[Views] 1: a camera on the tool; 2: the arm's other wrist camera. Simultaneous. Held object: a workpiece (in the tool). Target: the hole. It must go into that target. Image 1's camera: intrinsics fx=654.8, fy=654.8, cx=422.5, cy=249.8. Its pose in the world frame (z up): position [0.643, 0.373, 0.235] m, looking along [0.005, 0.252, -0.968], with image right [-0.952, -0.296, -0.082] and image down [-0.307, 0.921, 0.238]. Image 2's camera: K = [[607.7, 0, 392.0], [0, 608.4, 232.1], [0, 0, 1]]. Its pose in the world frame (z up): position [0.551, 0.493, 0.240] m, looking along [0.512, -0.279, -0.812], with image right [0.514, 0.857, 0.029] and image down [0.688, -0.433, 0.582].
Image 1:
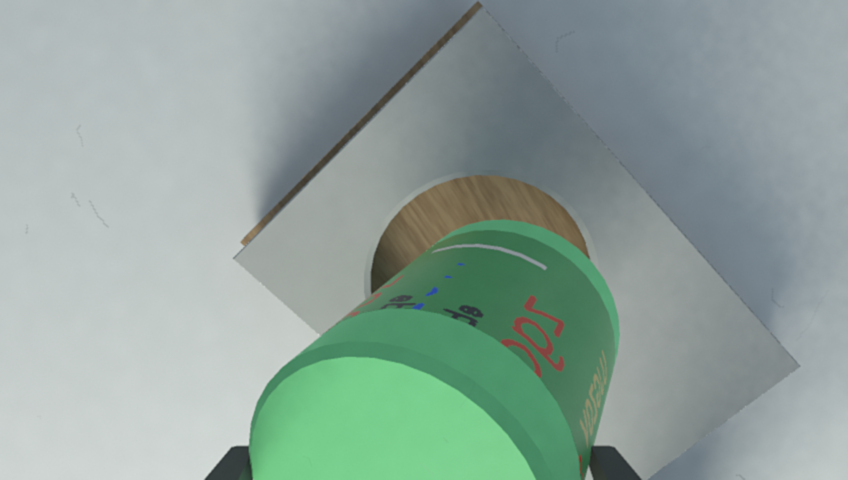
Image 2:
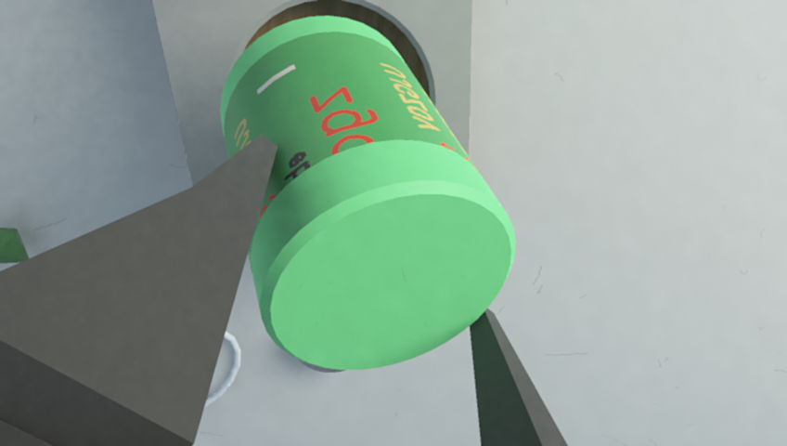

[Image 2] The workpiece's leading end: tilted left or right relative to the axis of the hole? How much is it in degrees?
left, 20°

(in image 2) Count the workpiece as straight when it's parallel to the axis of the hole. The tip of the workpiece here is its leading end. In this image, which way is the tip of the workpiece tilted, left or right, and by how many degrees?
Left, 20 degrees

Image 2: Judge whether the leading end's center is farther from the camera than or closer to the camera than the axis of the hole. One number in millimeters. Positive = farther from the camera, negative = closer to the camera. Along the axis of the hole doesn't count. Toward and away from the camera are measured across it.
-5.1

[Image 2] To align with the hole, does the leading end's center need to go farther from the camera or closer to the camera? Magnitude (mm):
farther, 5.1 mm

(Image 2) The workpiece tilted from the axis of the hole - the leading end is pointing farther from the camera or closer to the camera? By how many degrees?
closer, 10°
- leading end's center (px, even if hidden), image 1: (509, 321)
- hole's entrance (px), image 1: (481, 285)
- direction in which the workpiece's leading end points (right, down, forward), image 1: [0.37, -0.30, 0.88]
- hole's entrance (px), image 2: (332, 104)
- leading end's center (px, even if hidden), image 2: (317, 106)
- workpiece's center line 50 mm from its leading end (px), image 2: (357, 200)
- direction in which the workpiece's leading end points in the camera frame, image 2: [-0.30, -0.66, 0.69]
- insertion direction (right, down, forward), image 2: [-0.02, -0.48, 0.88]
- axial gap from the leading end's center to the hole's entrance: 22.7 mm
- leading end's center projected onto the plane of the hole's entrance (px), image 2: (322, 87)
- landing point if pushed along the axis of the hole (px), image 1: (500, 292)

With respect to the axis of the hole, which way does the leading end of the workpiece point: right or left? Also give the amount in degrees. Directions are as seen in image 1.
right, 21°

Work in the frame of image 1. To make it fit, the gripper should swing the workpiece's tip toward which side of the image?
Left
